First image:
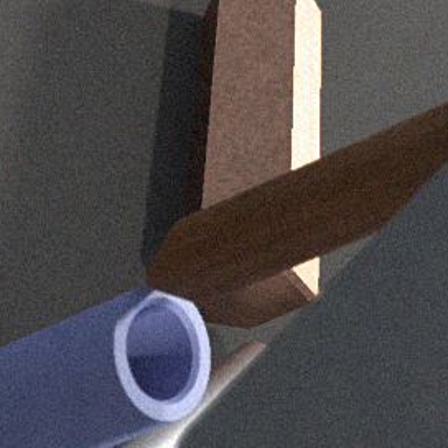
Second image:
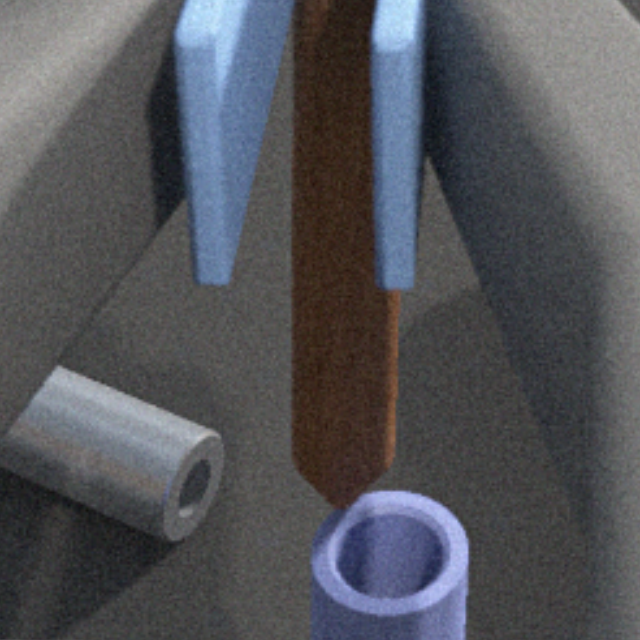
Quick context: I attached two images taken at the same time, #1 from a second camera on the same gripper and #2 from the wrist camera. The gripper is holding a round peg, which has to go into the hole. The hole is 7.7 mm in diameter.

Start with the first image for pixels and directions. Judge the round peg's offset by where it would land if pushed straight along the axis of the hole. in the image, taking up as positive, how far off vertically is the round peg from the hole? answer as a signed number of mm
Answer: +5.7 mm
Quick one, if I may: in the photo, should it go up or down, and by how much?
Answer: Down, 5.7 mm
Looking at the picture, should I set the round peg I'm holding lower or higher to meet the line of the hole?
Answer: lower
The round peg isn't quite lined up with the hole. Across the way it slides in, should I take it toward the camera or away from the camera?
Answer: toward
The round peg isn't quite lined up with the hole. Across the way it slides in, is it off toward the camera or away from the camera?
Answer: away
